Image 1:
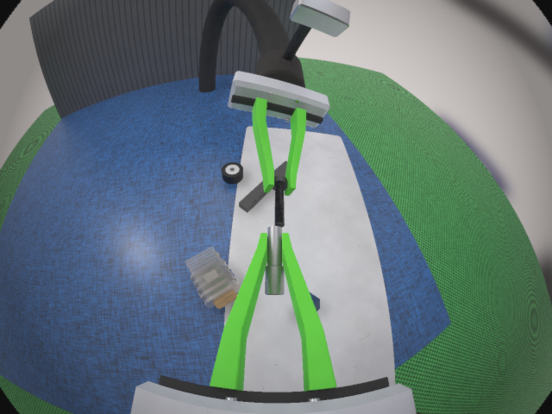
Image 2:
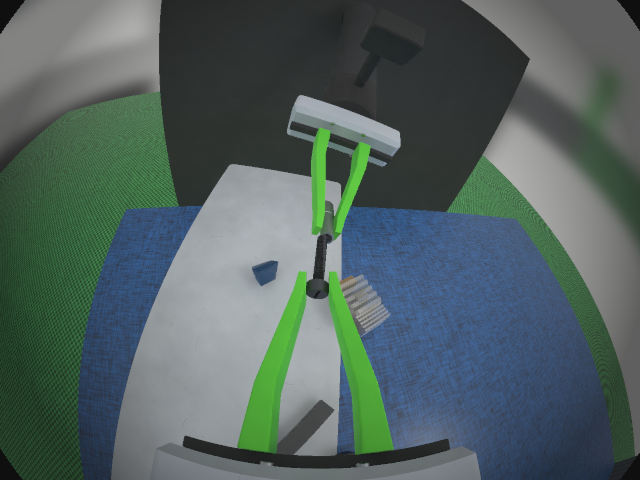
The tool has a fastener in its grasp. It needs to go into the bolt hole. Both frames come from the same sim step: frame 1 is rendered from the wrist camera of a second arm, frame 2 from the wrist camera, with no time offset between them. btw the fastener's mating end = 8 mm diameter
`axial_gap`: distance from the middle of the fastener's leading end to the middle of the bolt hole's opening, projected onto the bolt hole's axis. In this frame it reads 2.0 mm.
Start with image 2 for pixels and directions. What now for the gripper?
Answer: Swing the fastener's back end 4.3° right and 11.8° closer to the camera, pivoting on its leading end. Move the fastener 3 mm right and 2 mm farther from the camera. Then guide it straight in.
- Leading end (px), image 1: [279, 225]
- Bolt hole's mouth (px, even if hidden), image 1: [274, 228]
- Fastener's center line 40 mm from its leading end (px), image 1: [279, 187]
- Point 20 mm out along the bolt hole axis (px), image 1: [274, 205]
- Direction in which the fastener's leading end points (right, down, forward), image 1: [0.00, 0.81, -0.59]
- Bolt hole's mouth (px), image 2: [326, 238]
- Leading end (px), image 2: [322, 238]
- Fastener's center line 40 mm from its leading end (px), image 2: [318, 282]
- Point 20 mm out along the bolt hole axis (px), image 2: [327, 254]
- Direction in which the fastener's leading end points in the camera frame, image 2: [0.08, -0.75, 0.66]
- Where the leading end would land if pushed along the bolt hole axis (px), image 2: [322, 236]
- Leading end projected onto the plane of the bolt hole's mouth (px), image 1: [279, 227]
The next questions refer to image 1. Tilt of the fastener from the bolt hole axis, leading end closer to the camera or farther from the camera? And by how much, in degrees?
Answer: Closer, 12.5°
